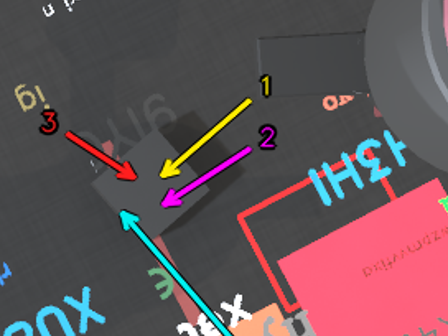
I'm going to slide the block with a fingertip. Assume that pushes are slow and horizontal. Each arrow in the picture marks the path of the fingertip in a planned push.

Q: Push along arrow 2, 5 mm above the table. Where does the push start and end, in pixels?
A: From (248, 149) to (164, 203)

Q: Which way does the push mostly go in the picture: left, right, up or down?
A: left

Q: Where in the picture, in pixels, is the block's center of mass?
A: (149, 187)

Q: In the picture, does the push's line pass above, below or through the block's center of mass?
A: Below it

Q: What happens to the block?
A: It slides, and turns clockwise by about 45° (seen from above).
